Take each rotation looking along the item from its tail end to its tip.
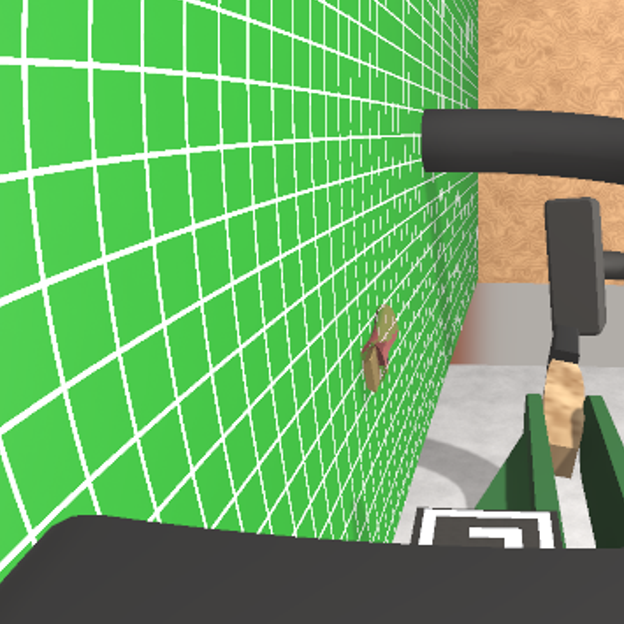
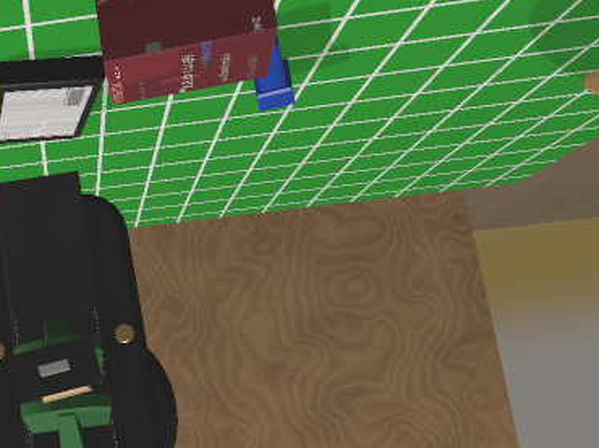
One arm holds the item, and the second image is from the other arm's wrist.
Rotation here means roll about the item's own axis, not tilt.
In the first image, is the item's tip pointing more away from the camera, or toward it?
away
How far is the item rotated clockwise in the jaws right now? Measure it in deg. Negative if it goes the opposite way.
+7
